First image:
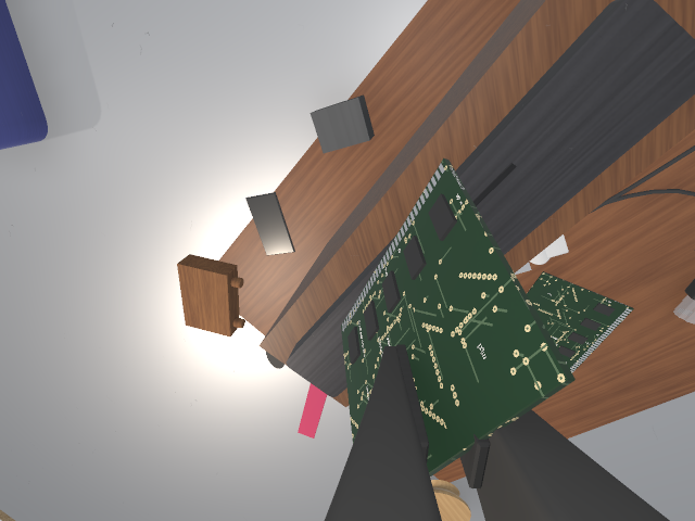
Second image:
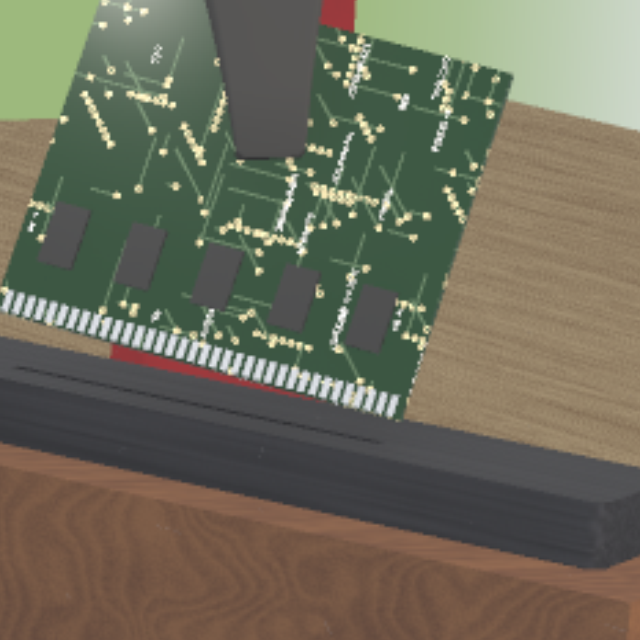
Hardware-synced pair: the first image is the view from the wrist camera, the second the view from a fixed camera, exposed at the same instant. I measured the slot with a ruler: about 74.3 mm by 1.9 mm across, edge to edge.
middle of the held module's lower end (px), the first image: (384, 257)
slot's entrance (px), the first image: (426, 250)
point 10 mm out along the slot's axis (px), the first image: (424, 265)
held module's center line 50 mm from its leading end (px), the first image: (421, 410)
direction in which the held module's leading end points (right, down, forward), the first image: [-0.09, -0.69, 0.72]
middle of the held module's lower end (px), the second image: (195, 366)
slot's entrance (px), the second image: (194, 404)
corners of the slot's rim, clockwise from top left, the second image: (17, 368), (24, 367), (376, 440), (370, 442)
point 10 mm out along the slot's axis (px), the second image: (198, 347)
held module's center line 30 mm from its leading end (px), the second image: (251, 199)
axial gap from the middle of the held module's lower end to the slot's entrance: 9.4 mm
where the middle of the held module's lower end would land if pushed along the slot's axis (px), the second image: (192, 420)
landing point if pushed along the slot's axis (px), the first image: (388, 245)
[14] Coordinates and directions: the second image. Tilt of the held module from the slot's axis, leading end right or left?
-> left
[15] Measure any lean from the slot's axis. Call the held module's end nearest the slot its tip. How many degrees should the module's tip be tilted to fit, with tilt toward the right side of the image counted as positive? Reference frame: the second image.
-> 14°
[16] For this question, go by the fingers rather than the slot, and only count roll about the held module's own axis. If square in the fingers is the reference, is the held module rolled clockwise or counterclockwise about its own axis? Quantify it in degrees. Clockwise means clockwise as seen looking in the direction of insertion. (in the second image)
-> clockwise, 22 degrees
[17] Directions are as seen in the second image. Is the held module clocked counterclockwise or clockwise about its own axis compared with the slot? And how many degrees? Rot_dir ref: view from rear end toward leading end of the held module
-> counterclockwise, 12 degrees
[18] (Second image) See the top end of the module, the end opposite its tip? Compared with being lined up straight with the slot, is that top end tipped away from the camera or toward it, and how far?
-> Away from the camera, 20 degrees.
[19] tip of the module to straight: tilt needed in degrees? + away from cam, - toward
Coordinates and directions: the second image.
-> +20°
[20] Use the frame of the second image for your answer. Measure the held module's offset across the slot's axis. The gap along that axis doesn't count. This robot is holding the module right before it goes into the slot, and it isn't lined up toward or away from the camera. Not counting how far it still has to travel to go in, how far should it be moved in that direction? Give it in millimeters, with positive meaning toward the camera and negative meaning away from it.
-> -12.7 mm
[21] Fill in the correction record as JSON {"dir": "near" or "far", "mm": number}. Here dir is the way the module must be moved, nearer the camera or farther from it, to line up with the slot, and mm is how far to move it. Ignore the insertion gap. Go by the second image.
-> {"dir": "far", "mm": 12.7}
